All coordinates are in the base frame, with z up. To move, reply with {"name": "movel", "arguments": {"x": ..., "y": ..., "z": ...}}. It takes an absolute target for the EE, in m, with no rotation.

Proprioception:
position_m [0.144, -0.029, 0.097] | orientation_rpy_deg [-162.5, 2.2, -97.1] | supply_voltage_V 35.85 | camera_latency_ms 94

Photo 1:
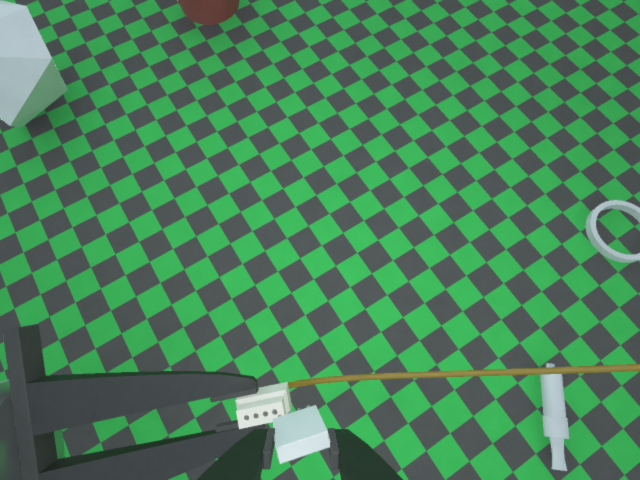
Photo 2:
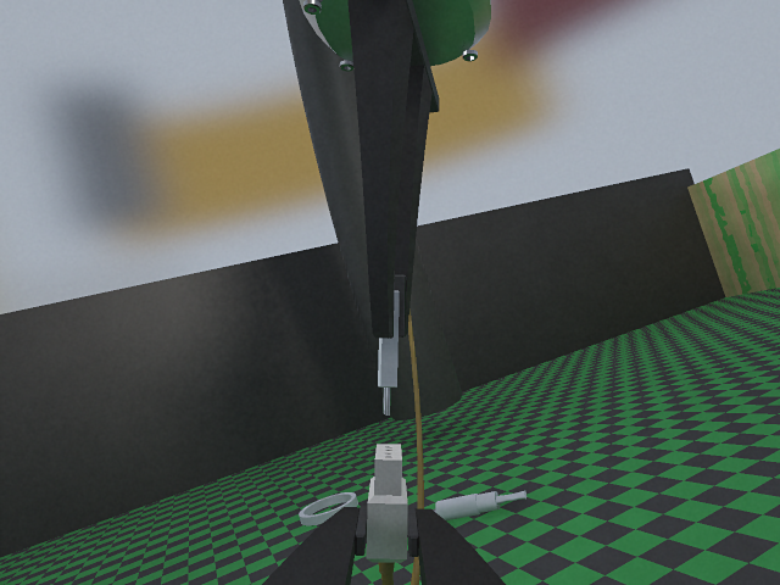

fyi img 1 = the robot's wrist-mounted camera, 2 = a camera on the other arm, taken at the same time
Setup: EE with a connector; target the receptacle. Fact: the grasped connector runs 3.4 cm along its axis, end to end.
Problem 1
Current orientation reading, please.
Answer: [-162.5, 2.2, -97.1]
